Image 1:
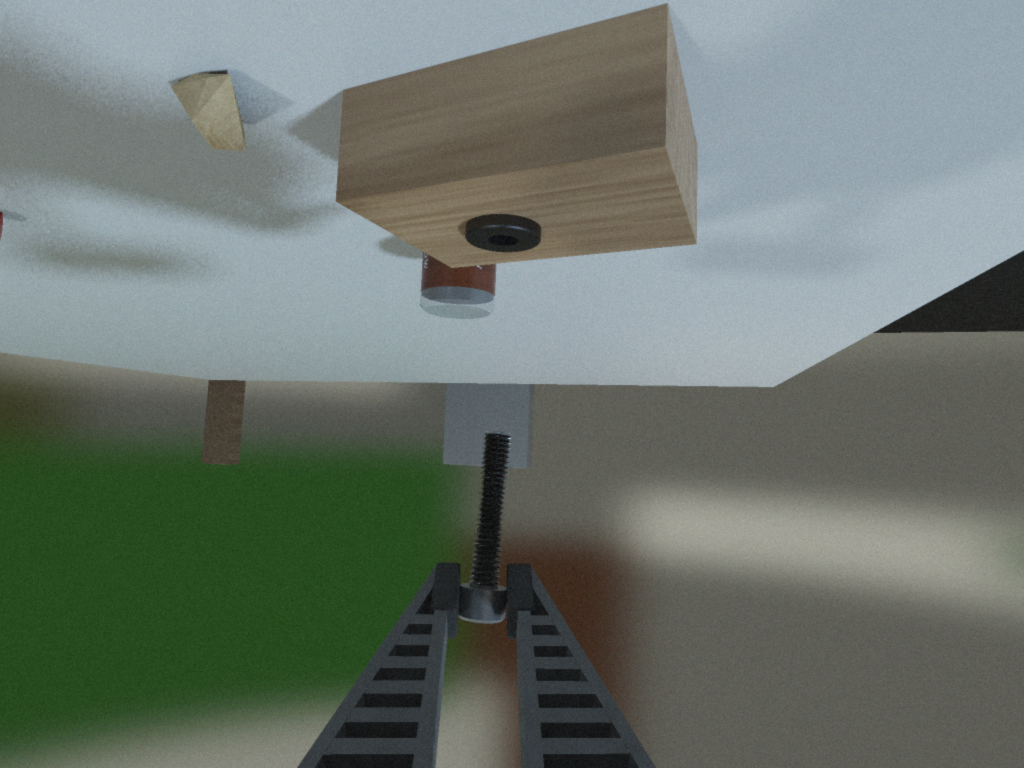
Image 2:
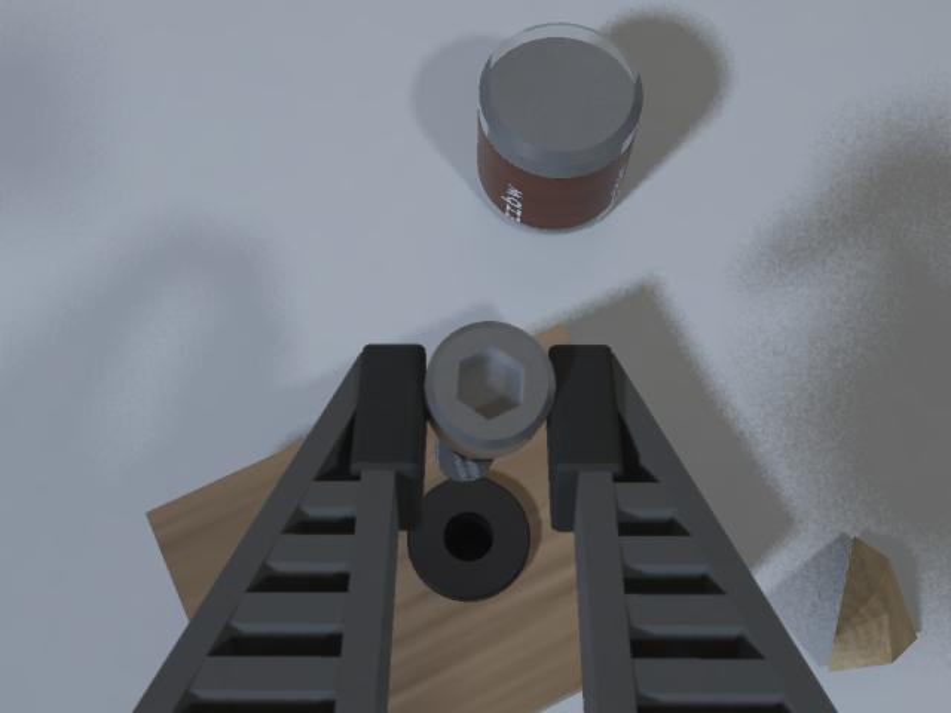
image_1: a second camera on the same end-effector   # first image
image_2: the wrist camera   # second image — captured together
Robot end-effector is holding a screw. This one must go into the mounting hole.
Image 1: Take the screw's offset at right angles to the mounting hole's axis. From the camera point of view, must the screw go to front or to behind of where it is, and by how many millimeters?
To front, 0.7 mm

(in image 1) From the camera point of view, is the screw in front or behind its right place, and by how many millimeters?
Behind, 0.7 mm

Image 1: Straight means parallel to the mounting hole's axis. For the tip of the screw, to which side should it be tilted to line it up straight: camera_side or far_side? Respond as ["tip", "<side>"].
["tip", "camera_side"]
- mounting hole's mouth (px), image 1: (503,240)
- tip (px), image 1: (498,433)
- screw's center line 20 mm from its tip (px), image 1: (491,507)
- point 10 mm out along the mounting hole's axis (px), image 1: (501,275)
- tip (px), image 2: (463,453)
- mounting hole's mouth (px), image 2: (468,536)
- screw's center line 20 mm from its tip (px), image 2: (472,429)
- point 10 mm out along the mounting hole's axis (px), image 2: (468,524)
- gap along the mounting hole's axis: 54.2 mm
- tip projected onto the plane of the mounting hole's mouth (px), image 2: (463,532)
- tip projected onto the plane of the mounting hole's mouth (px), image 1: (506,241)

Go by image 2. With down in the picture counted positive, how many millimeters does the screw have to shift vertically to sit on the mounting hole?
0.6 mm
